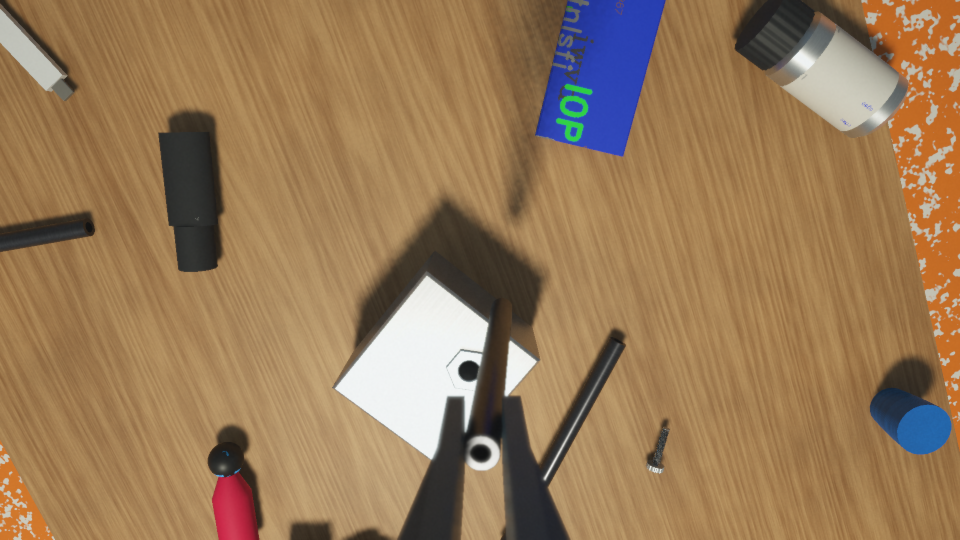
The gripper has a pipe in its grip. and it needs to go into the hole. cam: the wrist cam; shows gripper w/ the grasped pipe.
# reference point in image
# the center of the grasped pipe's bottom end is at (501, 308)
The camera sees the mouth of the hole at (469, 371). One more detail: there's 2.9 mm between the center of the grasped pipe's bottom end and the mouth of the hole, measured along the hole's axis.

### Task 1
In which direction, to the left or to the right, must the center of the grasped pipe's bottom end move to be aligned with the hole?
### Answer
Left
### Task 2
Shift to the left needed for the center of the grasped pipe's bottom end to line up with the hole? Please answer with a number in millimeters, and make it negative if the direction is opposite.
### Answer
11.0
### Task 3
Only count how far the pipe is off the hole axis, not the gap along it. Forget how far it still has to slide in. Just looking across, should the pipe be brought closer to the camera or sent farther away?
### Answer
farther away
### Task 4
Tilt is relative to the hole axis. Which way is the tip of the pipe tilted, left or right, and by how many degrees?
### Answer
Right, 3.7 degrees
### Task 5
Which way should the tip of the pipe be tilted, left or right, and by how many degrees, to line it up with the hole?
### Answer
Left, 3.7 degrees
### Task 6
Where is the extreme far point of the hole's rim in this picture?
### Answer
(469, 381)
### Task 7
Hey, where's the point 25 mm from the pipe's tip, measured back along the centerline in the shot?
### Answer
(498, 330)
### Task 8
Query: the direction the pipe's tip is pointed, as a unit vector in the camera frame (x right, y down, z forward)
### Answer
[0.06, -0.21, 0.98]
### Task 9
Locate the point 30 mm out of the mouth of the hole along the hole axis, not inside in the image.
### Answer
(466, 407)
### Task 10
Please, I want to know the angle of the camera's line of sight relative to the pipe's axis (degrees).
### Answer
15.2
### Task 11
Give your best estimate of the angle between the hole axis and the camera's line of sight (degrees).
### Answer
20.7
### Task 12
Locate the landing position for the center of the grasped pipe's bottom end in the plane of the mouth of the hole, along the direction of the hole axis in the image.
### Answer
(501, 305)
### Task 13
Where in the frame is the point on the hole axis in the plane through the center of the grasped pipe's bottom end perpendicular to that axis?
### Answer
(468, 374)
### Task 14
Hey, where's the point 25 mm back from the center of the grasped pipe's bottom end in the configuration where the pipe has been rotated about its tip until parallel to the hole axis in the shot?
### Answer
(504, 331)
